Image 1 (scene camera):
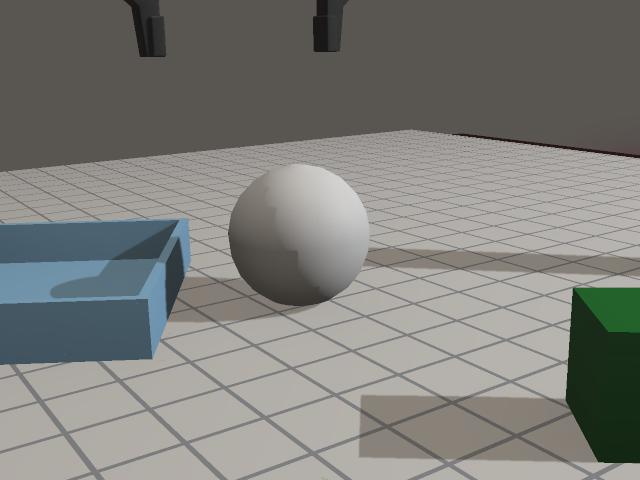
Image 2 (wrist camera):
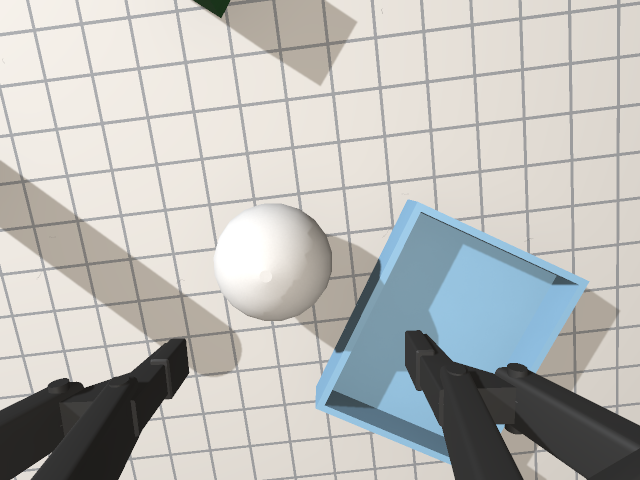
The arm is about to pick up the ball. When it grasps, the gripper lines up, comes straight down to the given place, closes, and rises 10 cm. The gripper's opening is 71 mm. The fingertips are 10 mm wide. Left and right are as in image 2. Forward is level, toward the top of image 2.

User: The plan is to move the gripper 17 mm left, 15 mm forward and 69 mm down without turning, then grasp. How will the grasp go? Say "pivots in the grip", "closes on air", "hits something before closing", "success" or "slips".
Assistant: success

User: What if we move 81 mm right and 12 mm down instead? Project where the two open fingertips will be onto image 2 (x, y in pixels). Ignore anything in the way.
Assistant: [423, 340] and [622, 333]

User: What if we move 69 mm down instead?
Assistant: [235, 293] and [374, 288]

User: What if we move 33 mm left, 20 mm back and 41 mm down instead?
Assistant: [148, 356] and [308, 350]

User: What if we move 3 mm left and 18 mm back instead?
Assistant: [180, 406] and [392, 399]
